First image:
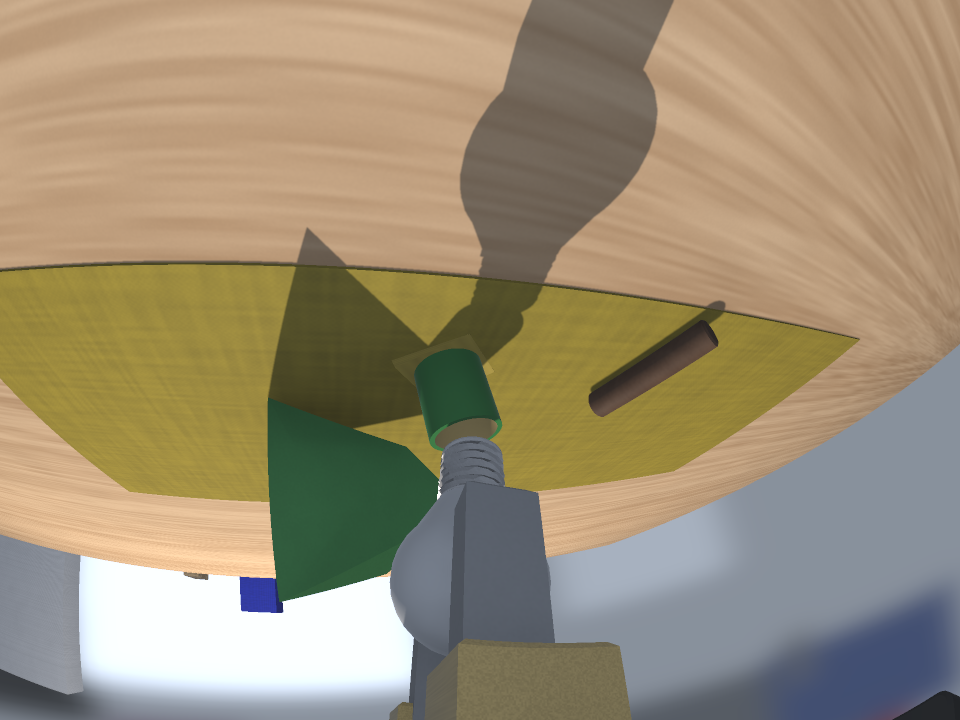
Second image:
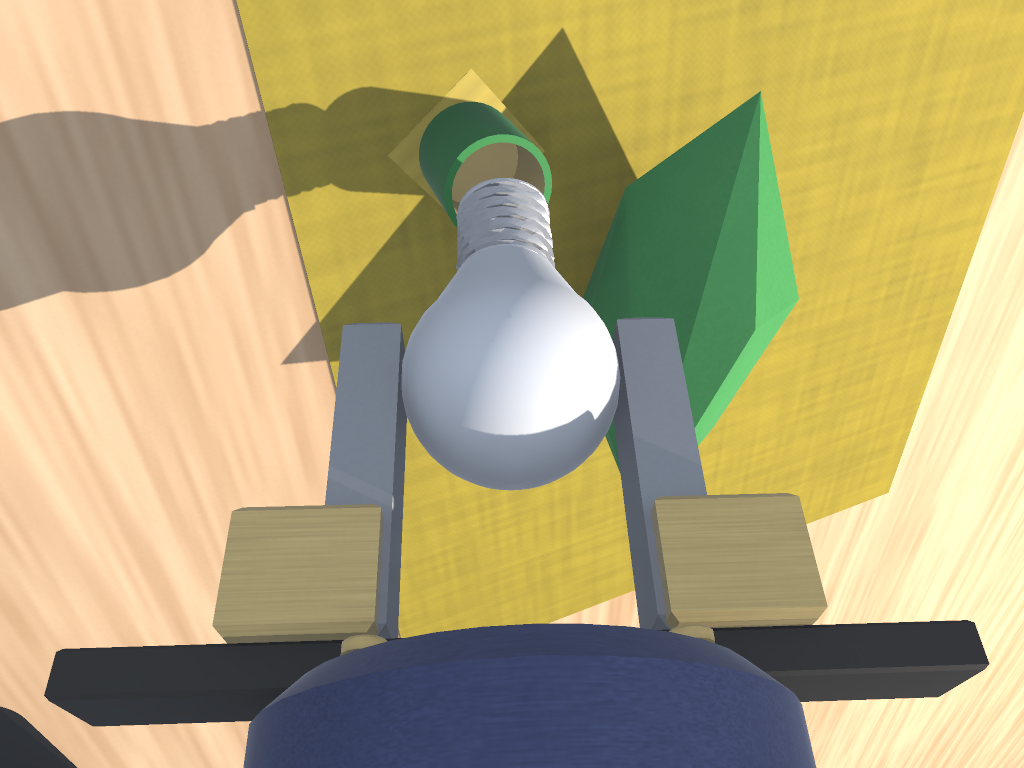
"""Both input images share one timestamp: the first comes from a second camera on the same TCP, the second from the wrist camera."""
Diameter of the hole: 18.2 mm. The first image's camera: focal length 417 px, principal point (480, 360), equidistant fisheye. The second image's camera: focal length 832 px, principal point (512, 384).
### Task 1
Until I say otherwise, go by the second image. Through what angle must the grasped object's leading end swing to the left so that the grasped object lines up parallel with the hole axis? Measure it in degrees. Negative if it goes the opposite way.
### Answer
14
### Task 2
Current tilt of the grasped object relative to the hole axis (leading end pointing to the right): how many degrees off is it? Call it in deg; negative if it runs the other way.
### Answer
14
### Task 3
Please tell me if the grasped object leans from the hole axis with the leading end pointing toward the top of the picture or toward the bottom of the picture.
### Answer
up
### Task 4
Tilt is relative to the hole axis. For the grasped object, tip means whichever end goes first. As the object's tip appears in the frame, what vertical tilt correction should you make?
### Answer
Tip tilted down
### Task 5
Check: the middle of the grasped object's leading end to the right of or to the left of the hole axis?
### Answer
left
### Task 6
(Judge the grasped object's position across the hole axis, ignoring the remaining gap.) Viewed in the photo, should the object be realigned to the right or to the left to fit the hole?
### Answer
Right
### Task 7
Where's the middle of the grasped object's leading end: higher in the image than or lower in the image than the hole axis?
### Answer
lower
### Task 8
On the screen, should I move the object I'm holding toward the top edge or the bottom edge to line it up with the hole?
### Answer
top
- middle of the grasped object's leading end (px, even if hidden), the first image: (472, 456)
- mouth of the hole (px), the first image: (466, 434)
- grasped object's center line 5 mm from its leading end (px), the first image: (471, 470)
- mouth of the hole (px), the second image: (498, 190)
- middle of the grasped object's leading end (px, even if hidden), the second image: (503, 211)
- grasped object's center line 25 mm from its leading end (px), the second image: (507, 318)
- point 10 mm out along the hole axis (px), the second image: (514, 210)
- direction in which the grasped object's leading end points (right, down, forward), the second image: [-0.04, -0.82, 0.57]
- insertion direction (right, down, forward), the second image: [-0.29, -0.53, 0.79]
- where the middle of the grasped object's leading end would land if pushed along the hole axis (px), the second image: (491, 196)
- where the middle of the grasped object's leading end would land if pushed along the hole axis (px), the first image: (464, 432)
